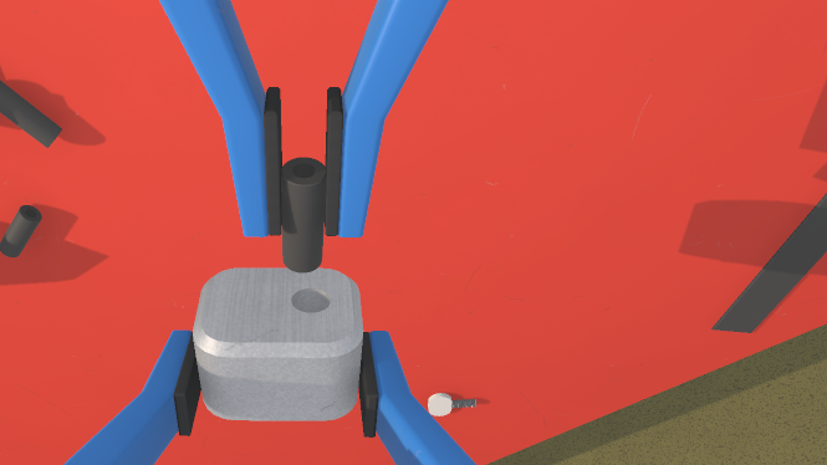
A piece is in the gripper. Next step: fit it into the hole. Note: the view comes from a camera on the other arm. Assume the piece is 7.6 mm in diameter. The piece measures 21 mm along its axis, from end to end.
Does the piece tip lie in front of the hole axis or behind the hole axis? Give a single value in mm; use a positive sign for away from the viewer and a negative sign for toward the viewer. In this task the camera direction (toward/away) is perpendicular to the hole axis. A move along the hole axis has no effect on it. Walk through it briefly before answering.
Tip at [302, 258], hole at [310, 300]
Gap along the axis ≈ 10.0 mm
Pushed straight in, it lands at [302, 298]
Its miss has a component of 1.4 px away from the viewer
Scale that way ≈ 3.08 px/mm
Offset = 1.4 / 3.08 = 0.5 mm
Answer: 0.5
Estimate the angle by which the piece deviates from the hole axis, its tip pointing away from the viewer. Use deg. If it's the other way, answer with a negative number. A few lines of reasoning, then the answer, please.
Tip at [302, 258]
20 mm back along its center line: [303, 174]
If it were straight, that would be at [302, 161]
The difference has a component of 10.8 px toward the viewer
At about 2.76 px/mm, that's 10.8 / 2.76 = 3.9 mm
Its tail end leans asin(3.9 / 20) = 11° that way, so its tip points away from the viewer
Answer: 11
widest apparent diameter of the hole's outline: 39 px
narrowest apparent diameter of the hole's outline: 24 px
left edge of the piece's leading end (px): [282, 258]
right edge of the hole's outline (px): [330, 300]
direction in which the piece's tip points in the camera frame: [-0.01, 0.60, 0.80]
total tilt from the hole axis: 11°
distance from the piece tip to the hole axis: 1.8 mm
